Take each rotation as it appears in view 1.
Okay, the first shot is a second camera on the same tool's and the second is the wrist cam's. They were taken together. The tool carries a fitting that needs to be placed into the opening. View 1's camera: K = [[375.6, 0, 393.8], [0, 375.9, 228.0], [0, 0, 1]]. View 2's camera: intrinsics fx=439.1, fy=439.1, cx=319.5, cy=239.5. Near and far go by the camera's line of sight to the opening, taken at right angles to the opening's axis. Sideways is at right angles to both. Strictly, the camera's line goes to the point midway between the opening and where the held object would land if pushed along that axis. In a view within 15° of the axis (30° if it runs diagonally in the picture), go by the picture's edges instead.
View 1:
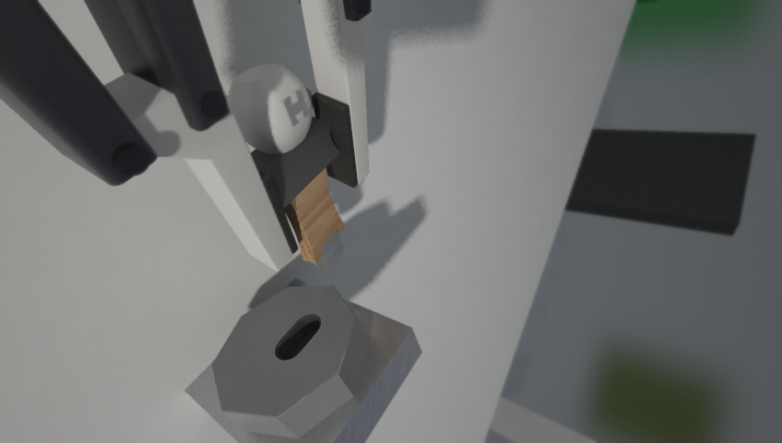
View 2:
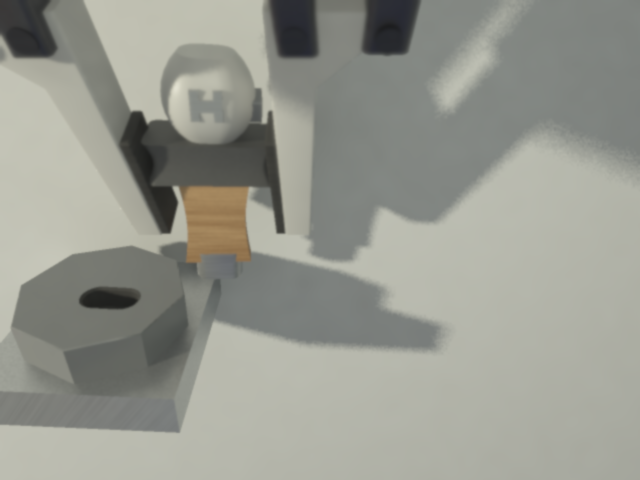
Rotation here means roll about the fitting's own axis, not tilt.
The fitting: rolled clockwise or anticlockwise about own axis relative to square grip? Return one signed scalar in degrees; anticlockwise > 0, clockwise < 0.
7.4
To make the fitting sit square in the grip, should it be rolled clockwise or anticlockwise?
clockwise
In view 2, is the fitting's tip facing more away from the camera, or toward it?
away
